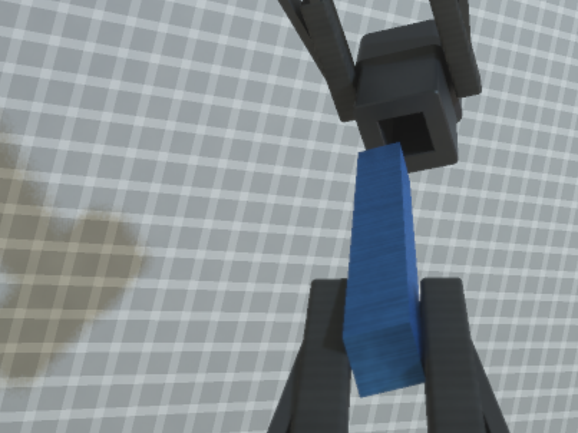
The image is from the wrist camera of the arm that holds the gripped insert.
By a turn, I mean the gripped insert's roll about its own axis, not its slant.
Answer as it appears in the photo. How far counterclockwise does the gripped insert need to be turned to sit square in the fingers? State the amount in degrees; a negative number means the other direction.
-13.9
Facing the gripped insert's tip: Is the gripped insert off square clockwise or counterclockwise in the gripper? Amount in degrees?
13.9 degrees clockwise
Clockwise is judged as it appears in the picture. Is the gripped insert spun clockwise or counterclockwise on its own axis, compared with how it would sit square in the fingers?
counterclockwise
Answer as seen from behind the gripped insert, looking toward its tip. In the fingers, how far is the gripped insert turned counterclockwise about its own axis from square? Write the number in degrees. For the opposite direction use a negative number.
+13.9
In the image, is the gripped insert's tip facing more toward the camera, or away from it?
away
